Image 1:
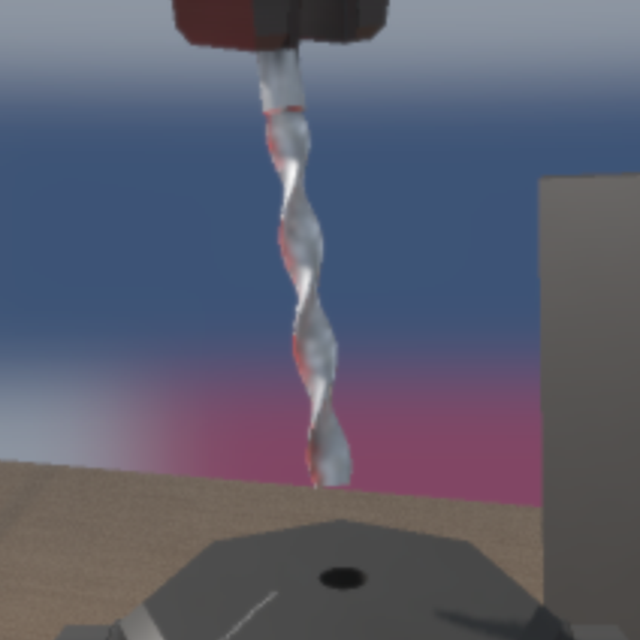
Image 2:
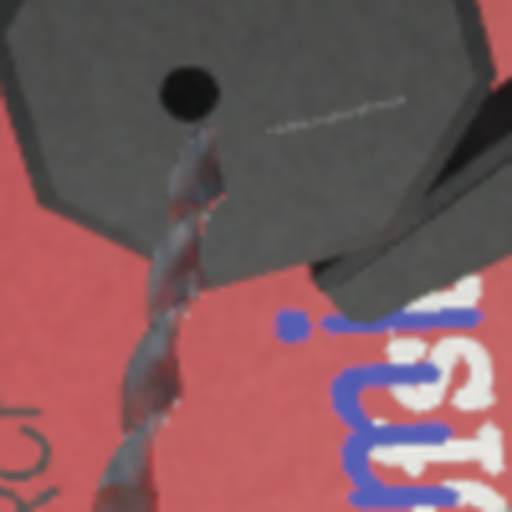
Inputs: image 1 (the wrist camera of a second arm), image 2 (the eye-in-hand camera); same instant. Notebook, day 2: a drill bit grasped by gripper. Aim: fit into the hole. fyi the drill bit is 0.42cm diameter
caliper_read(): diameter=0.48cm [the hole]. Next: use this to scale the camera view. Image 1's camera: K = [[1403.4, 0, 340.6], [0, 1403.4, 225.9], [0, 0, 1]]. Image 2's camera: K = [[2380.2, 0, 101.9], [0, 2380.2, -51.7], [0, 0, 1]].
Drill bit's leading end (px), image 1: (332, 485)
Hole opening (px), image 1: (343, 578)
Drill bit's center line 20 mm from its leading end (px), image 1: (305, 276)
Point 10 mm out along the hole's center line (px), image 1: (343, 480)
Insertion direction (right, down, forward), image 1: [0.00, 0.98, 0.22]
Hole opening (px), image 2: (189, 93)
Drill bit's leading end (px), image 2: (206, 145)
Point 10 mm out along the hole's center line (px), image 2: (195, 138)
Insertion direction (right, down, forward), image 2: [-0.01, -0.27, 0.96]
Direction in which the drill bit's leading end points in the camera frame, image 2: [0.17, -0.55, 0.82]
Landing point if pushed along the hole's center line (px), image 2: (200, 102)
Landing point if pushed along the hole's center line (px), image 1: (332, 579)
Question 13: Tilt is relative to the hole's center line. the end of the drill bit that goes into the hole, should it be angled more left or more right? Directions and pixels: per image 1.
left
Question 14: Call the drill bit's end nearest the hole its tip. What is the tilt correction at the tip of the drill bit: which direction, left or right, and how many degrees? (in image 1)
Left, 7.3°
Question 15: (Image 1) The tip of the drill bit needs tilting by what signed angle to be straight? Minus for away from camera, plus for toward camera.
-19.6°
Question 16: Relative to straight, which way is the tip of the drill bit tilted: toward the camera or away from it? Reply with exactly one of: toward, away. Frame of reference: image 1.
toward
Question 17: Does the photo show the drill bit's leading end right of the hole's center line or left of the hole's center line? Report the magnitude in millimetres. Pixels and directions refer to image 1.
1.1 mm left
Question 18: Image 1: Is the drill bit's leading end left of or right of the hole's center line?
Left
